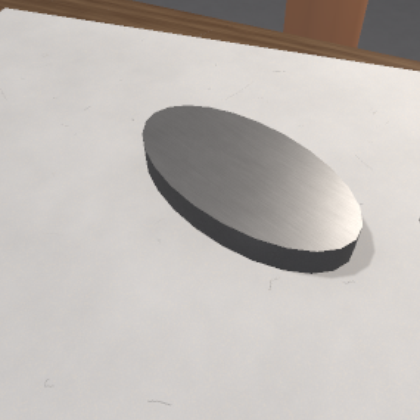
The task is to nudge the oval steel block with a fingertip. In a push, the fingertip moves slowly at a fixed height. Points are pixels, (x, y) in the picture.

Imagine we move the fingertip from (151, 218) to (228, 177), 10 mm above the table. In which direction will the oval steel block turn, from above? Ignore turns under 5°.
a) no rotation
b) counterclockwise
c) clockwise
c
